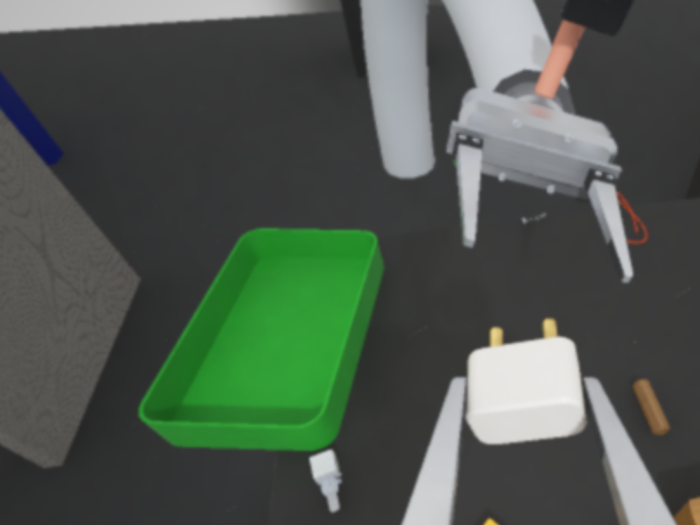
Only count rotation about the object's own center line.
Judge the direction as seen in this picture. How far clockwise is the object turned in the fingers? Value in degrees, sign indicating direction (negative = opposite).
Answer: -14
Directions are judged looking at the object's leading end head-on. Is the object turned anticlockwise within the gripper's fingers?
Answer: no
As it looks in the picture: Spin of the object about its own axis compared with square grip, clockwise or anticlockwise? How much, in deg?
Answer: anticlockwise, 14 degrees
